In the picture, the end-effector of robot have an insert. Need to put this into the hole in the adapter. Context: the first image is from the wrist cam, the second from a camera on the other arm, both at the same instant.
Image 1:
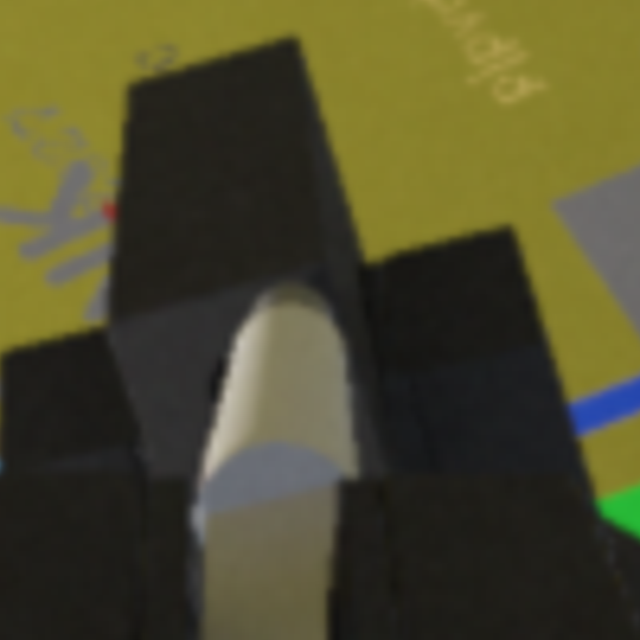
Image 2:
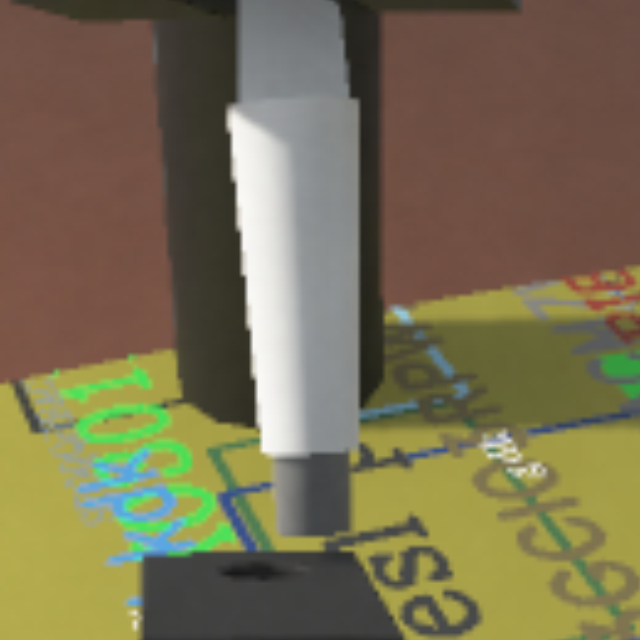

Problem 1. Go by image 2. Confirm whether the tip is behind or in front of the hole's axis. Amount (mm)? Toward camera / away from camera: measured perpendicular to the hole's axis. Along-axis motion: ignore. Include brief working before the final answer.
Image 2: tip at [314, 532], hole at [264, 570]
Image 1: tip at [292, 322], hole at [256, 389]
Let g be the gap along the axis, d the offset away from image 2's camera, and s the offset to the right in image 2
s ≈ 3.3 mm
In image 2 it looks 2.5 mm out along the axis: 0.98 g + 0.19 d = 2.5
In image 1 it looks -4.1 mm out along the axis: 0.42 g - 0.89 d - 0.16 s = -4.1
Solving: g = 1.6 mm, d = 4.8 mm
Final answer: 4.8 mm behind
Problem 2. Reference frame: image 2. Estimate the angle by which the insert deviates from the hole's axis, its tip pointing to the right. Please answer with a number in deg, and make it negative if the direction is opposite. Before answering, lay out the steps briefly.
Tip at [314, 532]
30 mm back along its center line: [292, 82]
If it were straight, that would be at [314, 80]
The difference has a component of 21.6 px to the left
At about 15.41 px/mm, that's 21.6 / 15.41 = 1.4 mm
Its back end leans asin(1.4 / 30) = 3° that way, so its tip points to the right
Final answer: +3
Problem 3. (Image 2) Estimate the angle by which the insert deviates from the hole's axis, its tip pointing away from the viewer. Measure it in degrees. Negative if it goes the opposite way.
-3
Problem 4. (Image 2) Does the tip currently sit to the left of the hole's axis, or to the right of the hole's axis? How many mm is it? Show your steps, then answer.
Tip at [314, 532], hole at [264, 570]
Gap along the axis ≈ 1.7 mm
Pushed straight in, it lands at [314, 557]
Its miss has a component of 50.3 px to the right
Scale that way ≈ 15.25 px/mm
Offset = 50.3 / 15.25 = 3.3 mm
Final answer: 3.3 mm right
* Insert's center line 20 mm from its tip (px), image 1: [283, 451]
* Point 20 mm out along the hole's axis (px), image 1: [262, 536]
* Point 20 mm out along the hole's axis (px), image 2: [263, 259]
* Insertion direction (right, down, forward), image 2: [0.01, 0.96, 0.30]
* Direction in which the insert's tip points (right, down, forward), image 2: [0.05, 0.97, 0.25]
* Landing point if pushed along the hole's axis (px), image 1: [291, 311]
